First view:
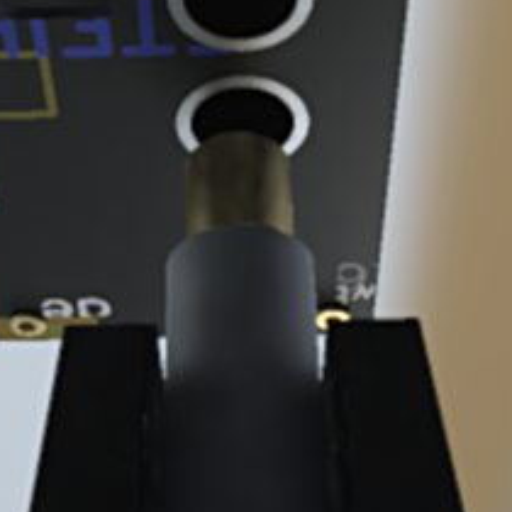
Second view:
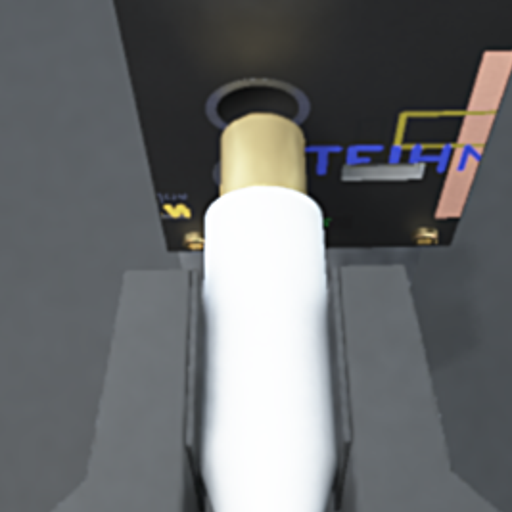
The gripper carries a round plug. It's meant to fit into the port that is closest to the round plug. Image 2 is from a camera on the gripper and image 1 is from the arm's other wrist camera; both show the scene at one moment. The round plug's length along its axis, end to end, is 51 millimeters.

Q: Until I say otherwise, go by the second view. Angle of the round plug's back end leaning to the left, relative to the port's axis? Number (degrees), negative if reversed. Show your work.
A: Tip at [262, 130]
30 mm back along its center line: [266, 341]
If it were straight, that would be at [266, 350]
The difference has a component of 0.4 px to the left
At about 8.77 px/mm, that's 0.4 / 8.77 = 0.0 mm
Its back end leans asin(0.0 / 30) = 0° that way
Answer: 0
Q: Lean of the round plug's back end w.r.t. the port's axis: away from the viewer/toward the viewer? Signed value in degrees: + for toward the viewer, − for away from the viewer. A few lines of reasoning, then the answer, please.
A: Tip at [262, 130]
30 mm back along its center line: [266, 341]
If it were straight, that would be at [266, 350]
The difference has a component of 8.3 px toward the viewer
At about 3.07 px/mm, that's 8.3 / 3.07 = 2.7 mm
Its back end leans asin(2.7 / 30) = 5° that way, so its tip points away from the viewer
Answer: 5
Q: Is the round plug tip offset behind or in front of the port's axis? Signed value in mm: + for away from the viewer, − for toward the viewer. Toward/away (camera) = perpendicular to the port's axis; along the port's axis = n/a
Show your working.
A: The second view: tip at [262, 130], port at [257, 108]
The first view: tip at [237, 153], port at [242, 124]
Let g be the gap along the axis, d the offset away from the second view's camera, and s the offset to the right in the second view
s ≈ 0.6 mm
In the second view it looks 2.9 mm out along the axis: 0.83 g + 0.56 d = 2.9
In the first view it looks 3.1 mm out along the axis: 0.72 g - 0.7 d - 0.01 s = 3.1
Solving: g = 3.8 mm, d = -0.5 mm
Answer: -0.5
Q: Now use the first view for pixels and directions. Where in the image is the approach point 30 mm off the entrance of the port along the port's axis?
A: [248, 363]
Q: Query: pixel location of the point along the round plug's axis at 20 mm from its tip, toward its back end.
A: [241, 320]
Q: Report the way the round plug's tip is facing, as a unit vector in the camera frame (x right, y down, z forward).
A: [-0.02, -0.76, 0.65]
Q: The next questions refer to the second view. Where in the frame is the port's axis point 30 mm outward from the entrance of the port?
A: [261, 320]
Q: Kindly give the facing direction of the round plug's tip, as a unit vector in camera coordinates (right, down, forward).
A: [-0.02, -0.77, 0.64]
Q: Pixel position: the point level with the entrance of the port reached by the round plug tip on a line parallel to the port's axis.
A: [261, 106]
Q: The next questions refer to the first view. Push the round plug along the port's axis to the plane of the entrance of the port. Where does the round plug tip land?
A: [237, 127]
